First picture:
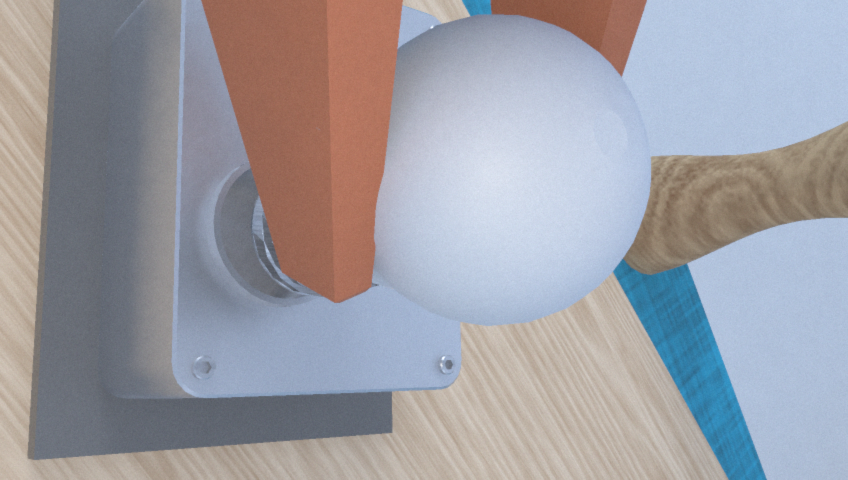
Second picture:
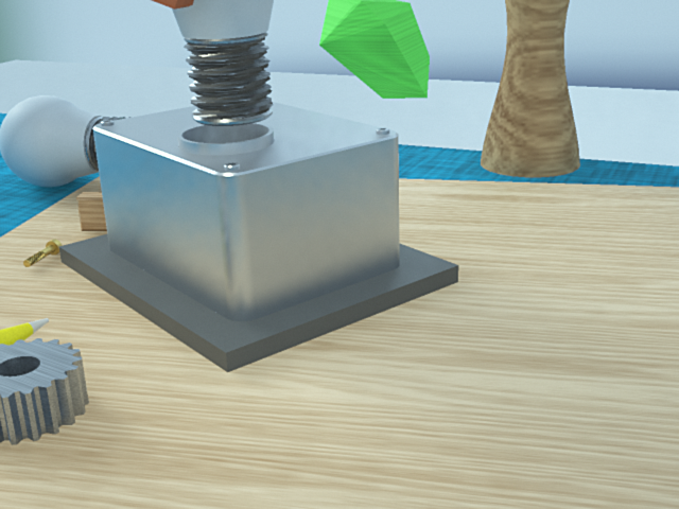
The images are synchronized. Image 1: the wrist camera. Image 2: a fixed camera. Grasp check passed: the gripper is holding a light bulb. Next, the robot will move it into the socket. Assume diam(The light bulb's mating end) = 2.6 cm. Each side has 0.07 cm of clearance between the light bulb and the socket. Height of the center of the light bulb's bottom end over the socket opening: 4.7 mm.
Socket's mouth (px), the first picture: (285, 229)
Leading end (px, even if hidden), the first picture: (309, 232)
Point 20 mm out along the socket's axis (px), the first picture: (339, 210)
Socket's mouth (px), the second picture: (225, 132)
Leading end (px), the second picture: (233, 116)
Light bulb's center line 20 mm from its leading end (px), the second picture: (227, 52)
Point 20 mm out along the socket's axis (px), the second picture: (220, 68)
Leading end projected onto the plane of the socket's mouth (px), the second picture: (234, 131)
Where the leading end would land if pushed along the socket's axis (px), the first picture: (297, 236)

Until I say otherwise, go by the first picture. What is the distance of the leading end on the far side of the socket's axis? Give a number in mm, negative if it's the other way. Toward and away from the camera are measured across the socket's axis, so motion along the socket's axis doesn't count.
2

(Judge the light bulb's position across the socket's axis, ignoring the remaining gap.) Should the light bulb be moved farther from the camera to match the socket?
No

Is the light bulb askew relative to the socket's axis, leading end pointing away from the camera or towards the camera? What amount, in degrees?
1° away

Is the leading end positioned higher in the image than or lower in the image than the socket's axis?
Lower

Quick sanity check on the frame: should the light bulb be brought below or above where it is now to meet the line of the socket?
Above

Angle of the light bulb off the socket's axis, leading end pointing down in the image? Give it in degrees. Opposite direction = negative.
0

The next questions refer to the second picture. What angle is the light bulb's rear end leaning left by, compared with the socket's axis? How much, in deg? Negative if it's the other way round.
1

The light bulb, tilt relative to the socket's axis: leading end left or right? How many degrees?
1° right
